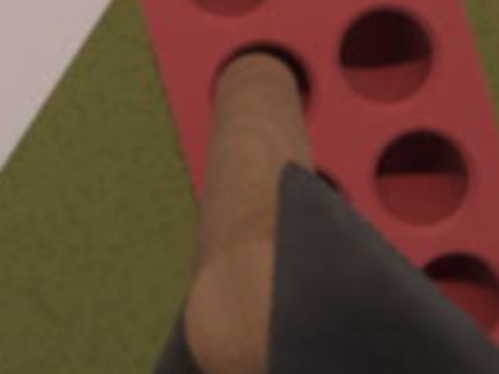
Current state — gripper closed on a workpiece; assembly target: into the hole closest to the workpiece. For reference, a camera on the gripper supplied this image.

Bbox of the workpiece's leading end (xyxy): [216, 54, 297, 135]
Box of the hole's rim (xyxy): [216, 47, 311, 142]
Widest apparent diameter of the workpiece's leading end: 81 px
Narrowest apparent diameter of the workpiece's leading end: 81 px
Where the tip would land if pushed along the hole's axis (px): [257, 93]
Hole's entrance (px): [264, 94]
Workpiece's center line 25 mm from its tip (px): [258, 127]
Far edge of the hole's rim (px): [266, 142]
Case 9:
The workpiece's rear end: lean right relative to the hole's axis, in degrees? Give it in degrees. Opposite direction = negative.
0
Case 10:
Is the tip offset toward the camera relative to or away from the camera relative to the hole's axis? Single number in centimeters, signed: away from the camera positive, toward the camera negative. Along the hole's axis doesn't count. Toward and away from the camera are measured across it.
-0.04
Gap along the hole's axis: 0.14 cm
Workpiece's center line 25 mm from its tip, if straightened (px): [257, 127]
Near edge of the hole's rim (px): [262, 46]
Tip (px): [257, 94]
